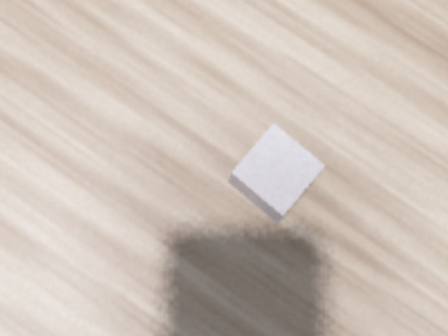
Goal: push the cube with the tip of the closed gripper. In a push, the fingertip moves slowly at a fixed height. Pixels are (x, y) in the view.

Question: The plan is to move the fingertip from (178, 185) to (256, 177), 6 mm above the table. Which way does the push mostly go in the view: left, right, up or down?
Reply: right

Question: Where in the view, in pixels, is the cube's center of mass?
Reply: (275, 174)

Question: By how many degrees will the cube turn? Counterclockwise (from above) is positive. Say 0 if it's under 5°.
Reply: 0
